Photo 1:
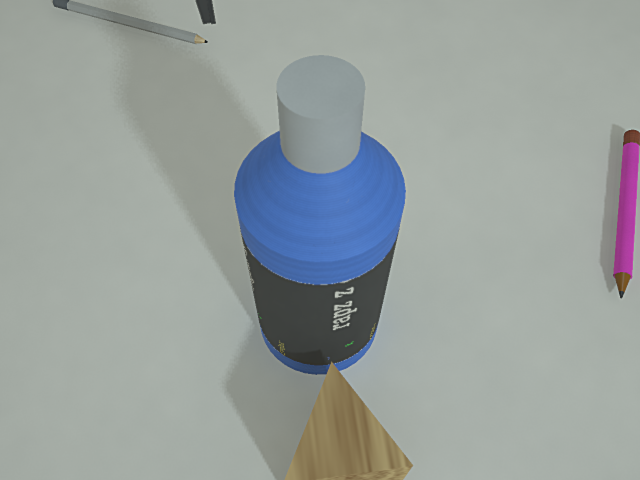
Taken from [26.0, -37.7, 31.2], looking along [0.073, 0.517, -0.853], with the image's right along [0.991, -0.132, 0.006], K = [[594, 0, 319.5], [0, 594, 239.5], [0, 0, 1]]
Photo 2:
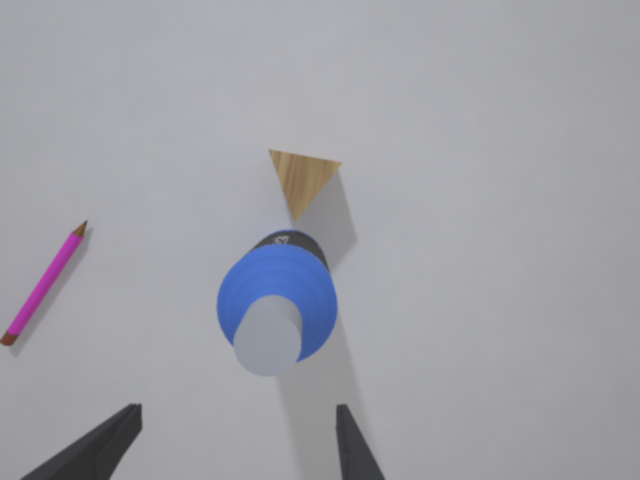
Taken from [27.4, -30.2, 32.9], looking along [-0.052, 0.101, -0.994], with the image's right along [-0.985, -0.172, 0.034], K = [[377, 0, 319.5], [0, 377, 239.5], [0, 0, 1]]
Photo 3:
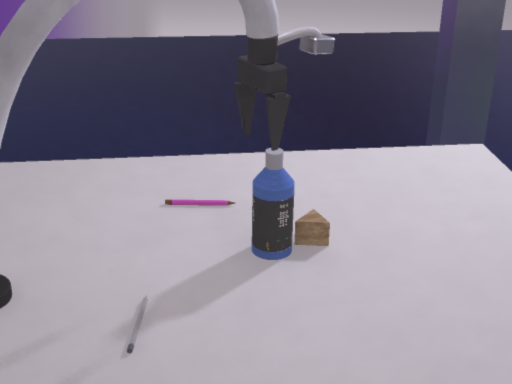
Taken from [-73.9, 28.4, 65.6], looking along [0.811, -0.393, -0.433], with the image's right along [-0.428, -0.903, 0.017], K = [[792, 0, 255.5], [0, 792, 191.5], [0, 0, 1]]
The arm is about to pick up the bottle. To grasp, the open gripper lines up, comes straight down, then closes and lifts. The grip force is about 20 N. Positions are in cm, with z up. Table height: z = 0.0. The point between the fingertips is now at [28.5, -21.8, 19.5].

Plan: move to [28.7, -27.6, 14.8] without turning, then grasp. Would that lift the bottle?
No

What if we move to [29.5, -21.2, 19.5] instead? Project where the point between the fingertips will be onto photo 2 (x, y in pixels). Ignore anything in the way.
[210, 425]

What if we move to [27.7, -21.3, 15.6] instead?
[269, 381]

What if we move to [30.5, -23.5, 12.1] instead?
[232, 306]
